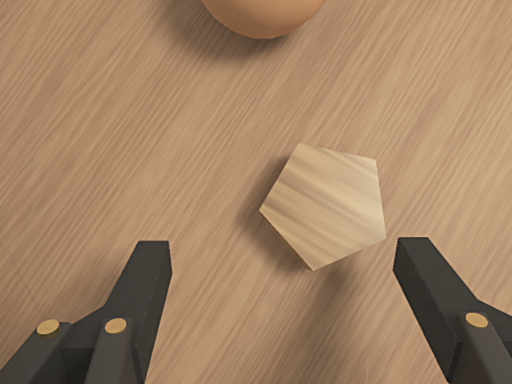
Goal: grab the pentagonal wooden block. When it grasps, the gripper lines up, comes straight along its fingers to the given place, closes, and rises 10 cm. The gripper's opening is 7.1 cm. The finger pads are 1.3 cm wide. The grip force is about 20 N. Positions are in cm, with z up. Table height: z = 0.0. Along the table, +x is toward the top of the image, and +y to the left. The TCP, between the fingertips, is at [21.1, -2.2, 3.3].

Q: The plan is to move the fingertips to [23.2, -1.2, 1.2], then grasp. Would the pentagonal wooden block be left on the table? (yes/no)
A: yes

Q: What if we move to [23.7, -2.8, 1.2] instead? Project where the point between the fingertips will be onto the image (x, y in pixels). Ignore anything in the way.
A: [293, 187]
